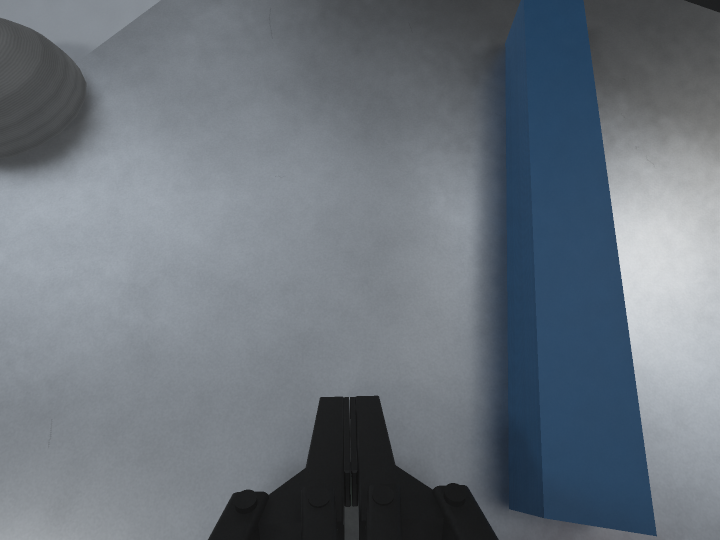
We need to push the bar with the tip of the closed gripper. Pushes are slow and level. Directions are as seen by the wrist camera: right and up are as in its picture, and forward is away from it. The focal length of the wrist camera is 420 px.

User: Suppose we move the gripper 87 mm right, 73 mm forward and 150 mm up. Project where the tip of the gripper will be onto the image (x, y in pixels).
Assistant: (539, 39)

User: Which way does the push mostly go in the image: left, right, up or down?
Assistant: up

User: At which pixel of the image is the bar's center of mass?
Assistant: (553, 201)

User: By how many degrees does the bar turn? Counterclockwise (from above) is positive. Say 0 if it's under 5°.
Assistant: -10

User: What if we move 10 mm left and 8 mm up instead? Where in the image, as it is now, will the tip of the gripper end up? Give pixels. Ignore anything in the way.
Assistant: (315, 386)

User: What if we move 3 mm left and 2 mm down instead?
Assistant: (338, 419)

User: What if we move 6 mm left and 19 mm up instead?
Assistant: (330, 348)

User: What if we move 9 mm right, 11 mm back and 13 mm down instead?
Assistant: (381, 472)
